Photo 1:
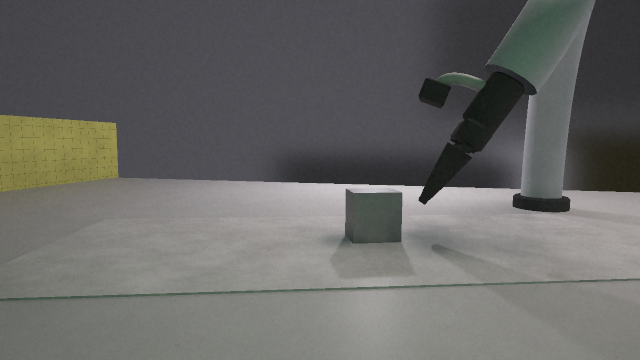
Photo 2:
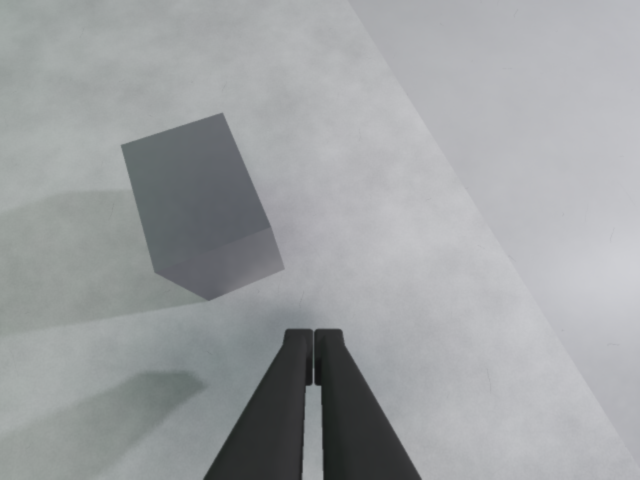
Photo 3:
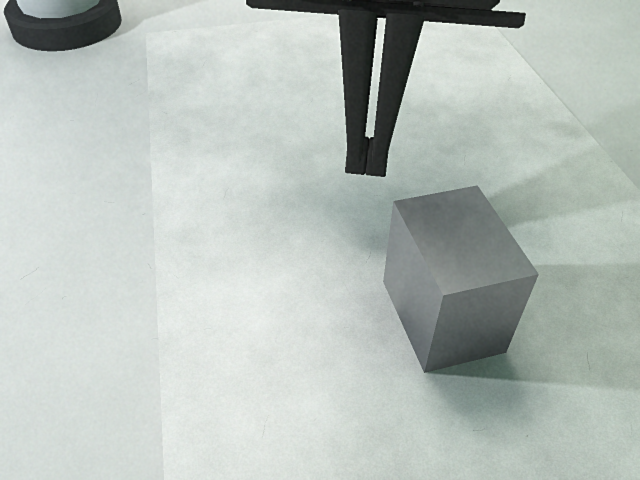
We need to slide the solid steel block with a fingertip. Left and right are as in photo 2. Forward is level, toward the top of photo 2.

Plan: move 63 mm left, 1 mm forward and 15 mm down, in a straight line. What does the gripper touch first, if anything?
Nothing

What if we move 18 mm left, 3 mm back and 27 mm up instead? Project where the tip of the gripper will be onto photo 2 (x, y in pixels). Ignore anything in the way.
(251, 347)

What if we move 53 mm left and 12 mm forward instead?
(174, 306)
